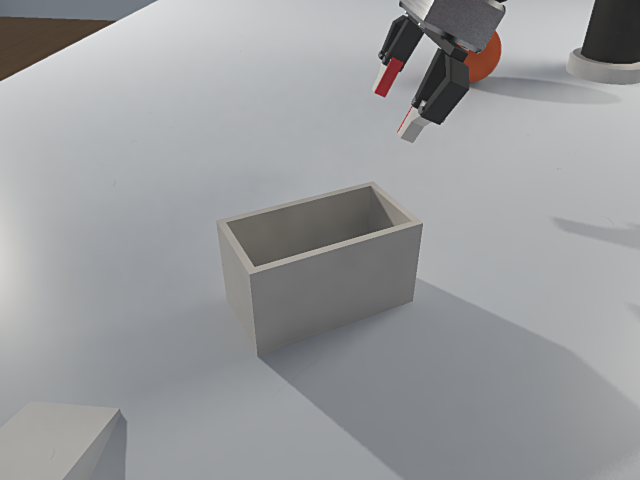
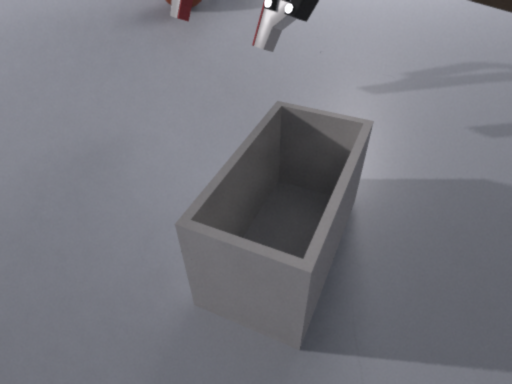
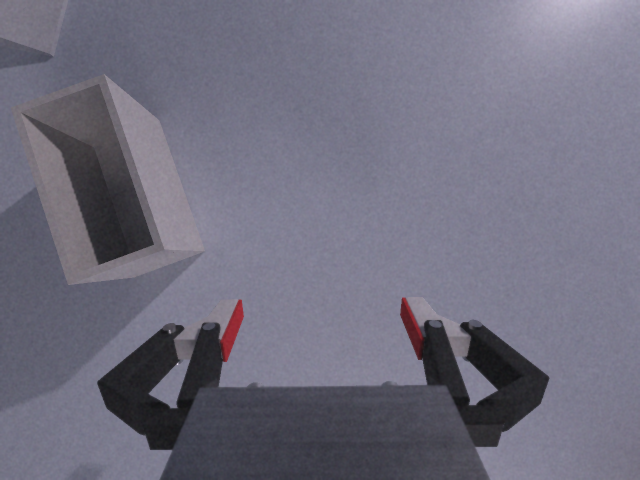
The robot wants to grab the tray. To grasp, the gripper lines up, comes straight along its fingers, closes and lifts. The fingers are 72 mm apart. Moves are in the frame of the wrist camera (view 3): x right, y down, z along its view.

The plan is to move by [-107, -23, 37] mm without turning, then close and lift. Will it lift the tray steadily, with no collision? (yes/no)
yes

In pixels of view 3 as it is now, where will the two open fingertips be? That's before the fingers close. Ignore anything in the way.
[73, 253] and [198, 252]
